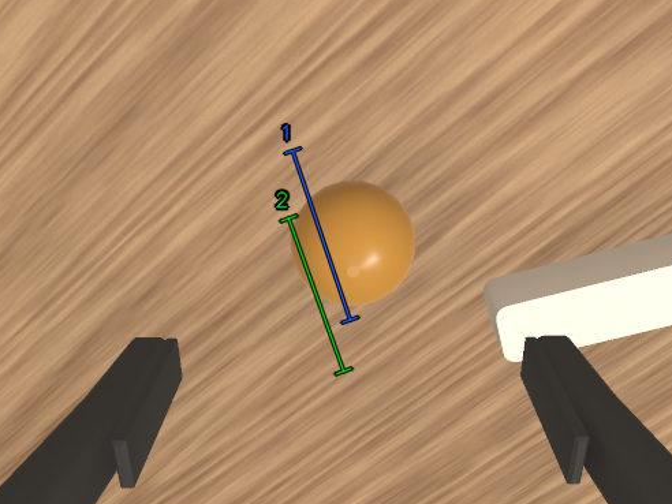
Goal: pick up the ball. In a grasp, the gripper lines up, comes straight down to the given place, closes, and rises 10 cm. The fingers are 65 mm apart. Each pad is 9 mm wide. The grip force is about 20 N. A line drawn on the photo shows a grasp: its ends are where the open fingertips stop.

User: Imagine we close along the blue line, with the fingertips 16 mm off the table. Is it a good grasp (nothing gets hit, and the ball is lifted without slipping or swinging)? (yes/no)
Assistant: yes
